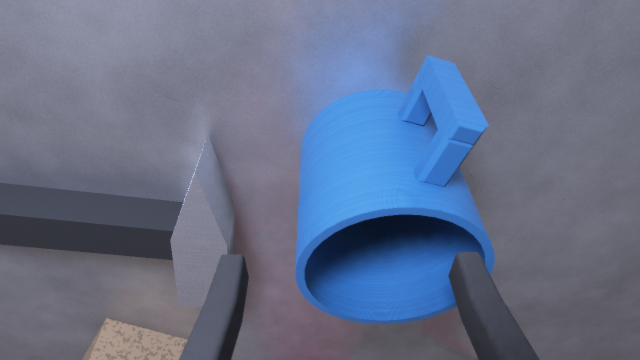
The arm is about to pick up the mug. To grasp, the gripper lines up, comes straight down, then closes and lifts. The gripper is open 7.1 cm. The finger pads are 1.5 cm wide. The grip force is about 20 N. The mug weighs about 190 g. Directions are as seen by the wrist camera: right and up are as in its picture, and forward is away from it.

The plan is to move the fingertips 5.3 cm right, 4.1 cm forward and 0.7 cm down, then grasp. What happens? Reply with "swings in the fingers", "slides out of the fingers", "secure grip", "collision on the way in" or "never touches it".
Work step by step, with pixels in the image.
Open fingertips: (382, 263) and (540, 261)
Their height above the table: 6.1 cm
Way in: clear.
The fingers overlap it by 1.6 cm from their tips.
Width at the pads: 0.8 cm
Once gripped, the pads press on it head-on.
Weight: about 190 g
Center of mass: (384, 187), 3.7 cm horizontally from the middle of where it's gripped
The pads can hold that.
Answer: secure grip

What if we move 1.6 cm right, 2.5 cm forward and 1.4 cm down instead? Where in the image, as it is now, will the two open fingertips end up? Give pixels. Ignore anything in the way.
(297, 289) and (471, 287)

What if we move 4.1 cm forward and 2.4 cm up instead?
(263, 195) and (421, 193)

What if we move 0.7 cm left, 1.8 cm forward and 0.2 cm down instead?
(237, 263) and (418, 261)

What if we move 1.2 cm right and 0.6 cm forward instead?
(282, 264) and (479, 262)

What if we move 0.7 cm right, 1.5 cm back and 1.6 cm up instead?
(260, 226) and (490, 224)

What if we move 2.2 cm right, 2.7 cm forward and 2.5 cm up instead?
(312, 192) and (484, 191)

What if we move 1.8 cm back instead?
(236, 280) and (470, 277)

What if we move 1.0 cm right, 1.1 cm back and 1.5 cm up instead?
(272, 227) and (495, 225)
